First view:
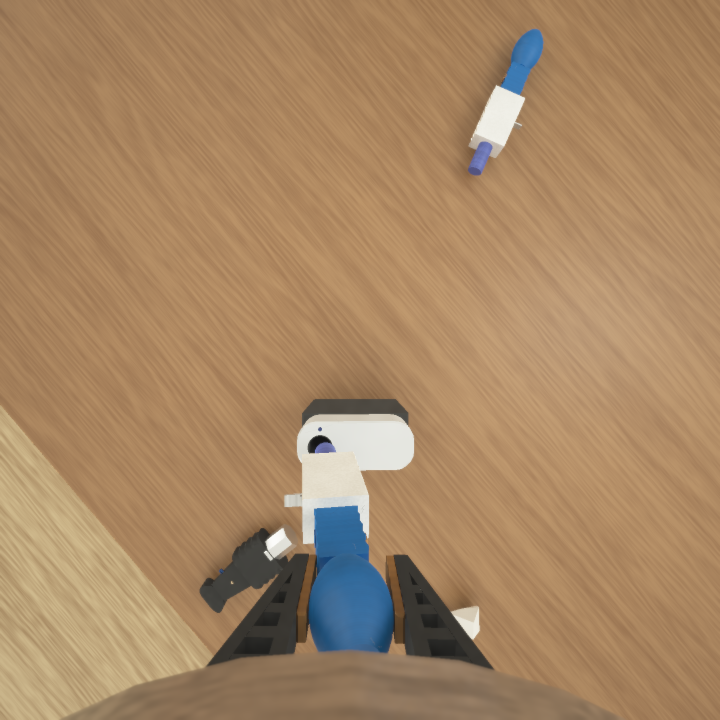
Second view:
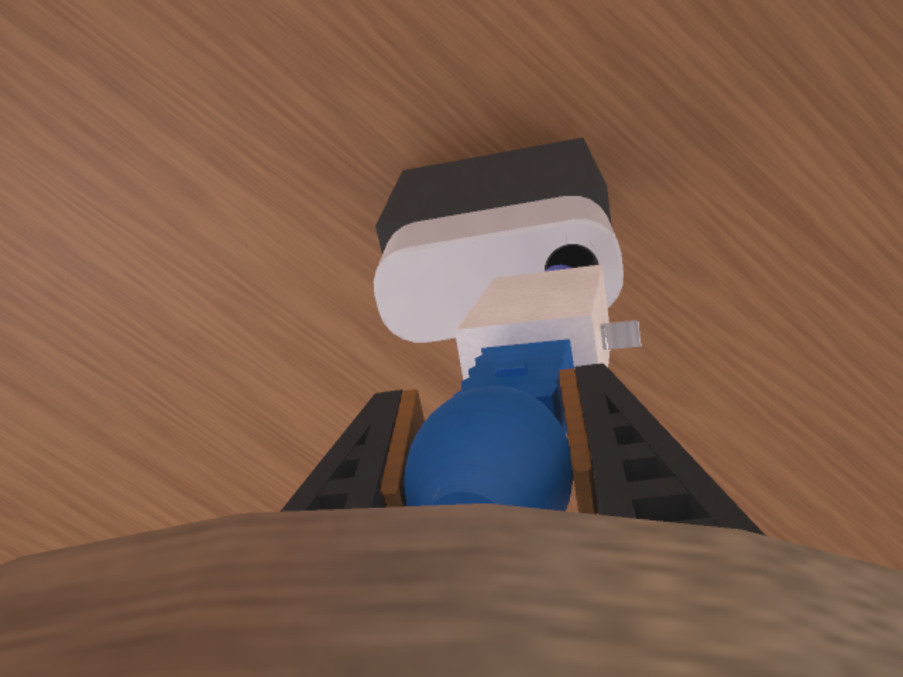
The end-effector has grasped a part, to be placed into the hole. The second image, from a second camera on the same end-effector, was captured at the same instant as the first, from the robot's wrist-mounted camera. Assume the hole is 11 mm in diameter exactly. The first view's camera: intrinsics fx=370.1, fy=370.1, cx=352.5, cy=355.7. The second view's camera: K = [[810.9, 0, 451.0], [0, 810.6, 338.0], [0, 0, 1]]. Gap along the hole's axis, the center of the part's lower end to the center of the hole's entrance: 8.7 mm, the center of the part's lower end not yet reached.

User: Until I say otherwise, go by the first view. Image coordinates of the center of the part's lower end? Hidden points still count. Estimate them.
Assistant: [325, 452]

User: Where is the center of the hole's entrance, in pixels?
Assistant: [320, 447]

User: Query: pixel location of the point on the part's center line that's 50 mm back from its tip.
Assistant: [335, 513]

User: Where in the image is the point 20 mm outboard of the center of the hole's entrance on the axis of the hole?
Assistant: [315, 459]

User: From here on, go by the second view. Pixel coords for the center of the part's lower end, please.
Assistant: [560, 286]

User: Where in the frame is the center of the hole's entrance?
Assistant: [571, 269]

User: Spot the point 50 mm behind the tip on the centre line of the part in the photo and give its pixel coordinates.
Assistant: [531, 363]

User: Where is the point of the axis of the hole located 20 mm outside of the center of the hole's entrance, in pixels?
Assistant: [579, 303]

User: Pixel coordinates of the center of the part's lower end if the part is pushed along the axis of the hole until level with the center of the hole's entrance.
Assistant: [557, 272]

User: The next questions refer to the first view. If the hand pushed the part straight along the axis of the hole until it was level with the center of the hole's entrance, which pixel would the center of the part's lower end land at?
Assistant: [326, 447]

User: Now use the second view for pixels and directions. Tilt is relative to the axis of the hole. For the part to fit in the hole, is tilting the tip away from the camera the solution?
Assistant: No

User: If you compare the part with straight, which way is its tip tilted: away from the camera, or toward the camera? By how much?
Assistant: Away from the camera, 9 degrees

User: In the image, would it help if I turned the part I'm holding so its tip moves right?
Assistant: No

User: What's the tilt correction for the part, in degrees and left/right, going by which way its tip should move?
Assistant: 7° left

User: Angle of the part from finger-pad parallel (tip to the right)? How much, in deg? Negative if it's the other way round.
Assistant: 8
